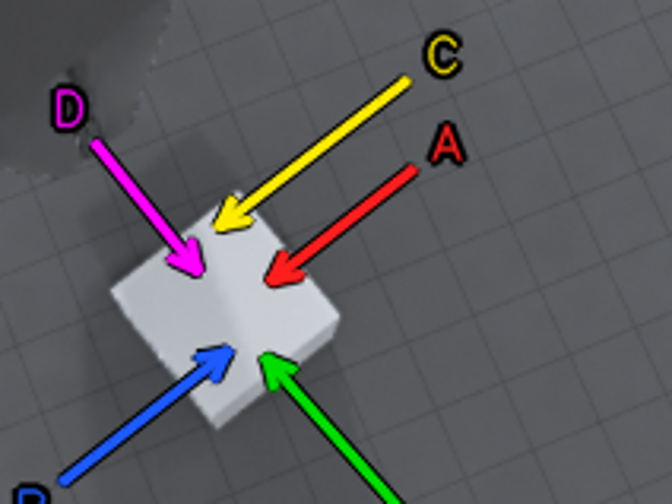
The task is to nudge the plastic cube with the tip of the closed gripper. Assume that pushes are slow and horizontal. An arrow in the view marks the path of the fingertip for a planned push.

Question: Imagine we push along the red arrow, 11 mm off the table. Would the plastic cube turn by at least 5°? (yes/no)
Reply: no
